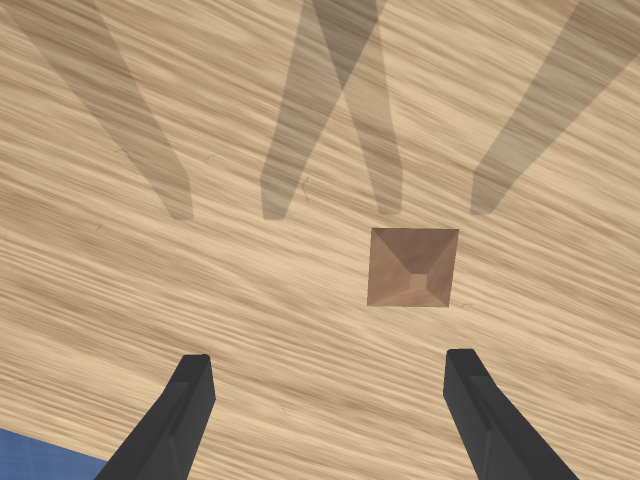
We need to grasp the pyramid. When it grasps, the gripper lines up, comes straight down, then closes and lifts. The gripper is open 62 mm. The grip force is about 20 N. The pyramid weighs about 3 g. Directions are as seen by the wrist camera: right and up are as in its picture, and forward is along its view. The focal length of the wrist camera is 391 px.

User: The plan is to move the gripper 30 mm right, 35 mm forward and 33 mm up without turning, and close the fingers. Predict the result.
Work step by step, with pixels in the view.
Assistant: Open fingertips: (323, 250) and (496, 246)
Their height above the table: 7 mm
Way in: clear.
The fingers overlap it by 3 mm from their tips.
They meet a corner or a slope.
That's too steep for friction to hold.
Answer: It slips out of the fingers as they lift.

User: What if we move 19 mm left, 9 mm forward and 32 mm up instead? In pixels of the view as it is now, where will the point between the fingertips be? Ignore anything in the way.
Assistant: (261, 253)

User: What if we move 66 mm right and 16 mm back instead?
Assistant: (621, 399)

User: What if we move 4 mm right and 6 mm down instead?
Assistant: (343, 397)

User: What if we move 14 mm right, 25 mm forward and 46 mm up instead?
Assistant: (368, 210)

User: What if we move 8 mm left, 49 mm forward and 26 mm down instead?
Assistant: (305, 399)

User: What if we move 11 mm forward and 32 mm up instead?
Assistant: (327, 253)
